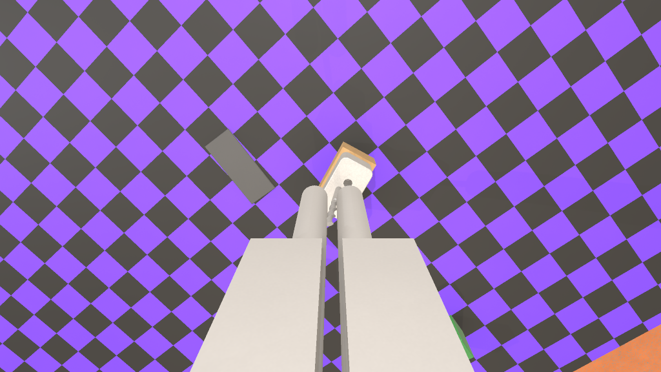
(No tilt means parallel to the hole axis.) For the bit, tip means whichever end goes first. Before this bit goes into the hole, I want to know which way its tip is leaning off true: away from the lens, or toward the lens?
Away from the lens

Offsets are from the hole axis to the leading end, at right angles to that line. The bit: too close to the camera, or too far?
Too far

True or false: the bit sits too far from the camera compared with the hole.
True

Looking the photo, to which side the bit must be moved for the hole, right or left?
Right

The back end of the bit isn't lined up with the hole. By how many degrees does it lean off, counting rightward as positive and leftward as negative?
-3°

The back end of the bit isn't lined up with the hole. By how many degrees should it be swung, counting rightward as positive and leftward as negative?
+3°
